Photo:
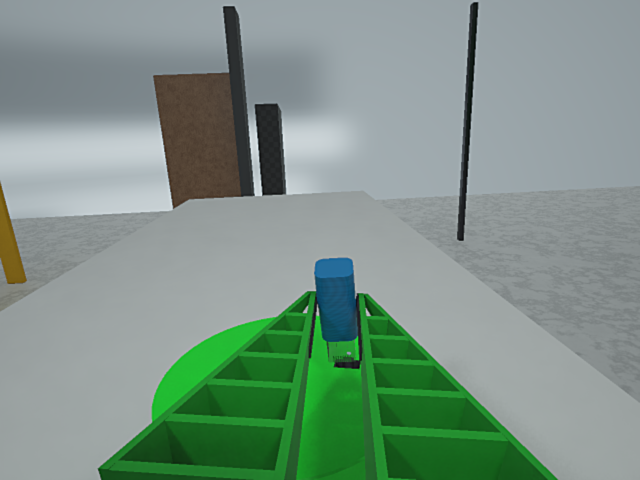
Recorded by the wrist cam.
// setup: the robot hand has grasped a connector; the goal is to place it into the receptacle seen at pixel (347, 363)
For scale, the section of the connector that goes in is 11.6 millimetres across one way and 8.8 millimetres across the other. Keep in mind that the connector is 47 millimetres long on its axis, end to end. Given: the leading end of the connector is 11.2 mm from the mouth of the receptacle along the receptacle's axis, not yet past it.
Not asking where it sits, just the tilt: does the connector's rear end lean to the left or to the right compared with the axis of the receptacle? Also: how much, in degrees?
left, 3°
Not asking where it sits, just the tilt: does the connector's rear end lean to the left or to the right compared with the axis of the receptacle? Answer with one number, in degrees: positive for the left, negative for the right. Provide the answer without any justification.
+3
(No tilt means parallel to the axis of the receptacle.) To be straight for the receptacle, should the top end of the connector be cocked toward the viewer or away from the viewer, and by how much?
Away from the viewer, 15°
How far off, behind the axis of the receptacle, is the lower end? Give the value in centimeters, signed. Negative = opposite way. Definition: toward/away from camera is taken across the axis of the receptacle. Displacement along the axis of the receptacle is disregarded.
-1.13
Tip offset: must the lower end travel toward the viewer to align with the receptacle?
no
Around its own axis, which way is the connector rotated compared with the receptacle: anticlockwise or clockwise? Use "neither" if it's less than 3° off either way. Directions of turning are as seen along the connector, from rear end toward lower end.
anticlockwise
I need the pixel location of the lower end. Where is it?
(342, 356)
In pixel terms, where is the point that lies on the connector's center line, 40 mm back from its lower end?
(335, 282)
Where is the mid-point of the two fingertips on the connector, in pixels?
(337, 296)
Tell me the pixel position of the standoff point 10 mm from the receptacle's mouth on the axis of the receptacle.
(346, 345)
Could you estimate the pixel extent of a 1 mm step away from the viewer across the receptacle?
1.2
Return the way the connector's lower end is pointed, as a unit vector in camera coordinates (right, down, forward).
[0.10, 0.86, 0.50]
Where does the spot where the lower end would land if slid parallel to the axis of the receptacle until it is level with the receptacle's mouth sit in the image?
(343, 378)
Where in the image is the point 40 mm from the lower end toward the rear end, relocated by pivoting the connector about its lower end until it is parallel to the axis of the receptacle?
(339, 269)
